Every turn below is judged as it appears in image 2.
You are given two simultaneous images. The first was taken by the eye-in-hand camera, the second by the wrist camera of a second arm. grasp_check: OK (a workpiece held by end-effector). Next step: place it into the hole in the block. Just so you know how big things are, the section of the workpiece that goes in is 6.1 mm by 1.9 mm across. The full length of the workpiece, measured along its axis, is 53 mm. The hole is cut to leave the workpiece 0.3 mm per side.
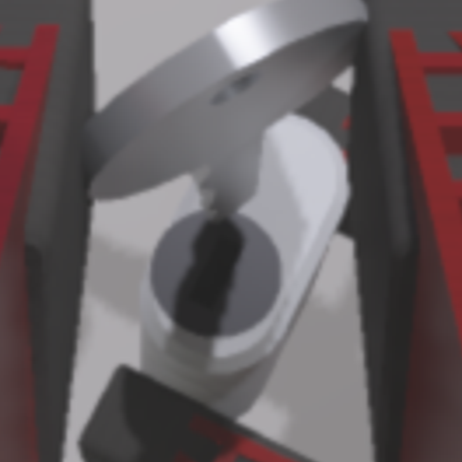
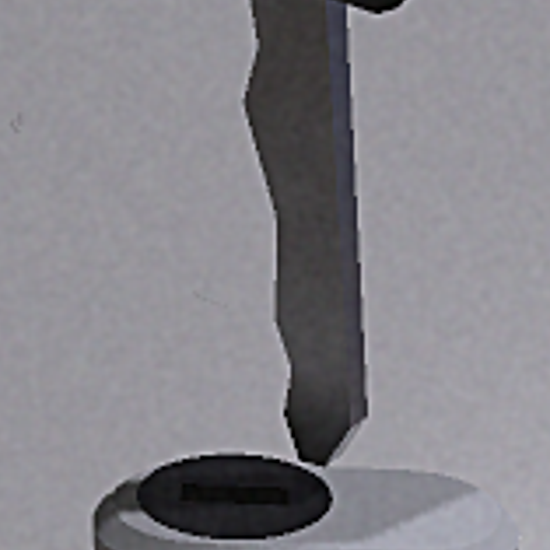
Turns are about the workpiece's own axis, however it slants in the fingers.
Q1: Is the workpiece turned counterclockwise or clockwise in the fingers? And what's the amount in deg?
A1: 31 degrees counterclockwise

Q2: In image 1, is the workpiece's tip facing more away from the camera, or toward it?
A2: away

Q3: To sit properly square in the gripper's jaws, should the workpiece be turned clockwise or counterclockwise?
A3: clockwise
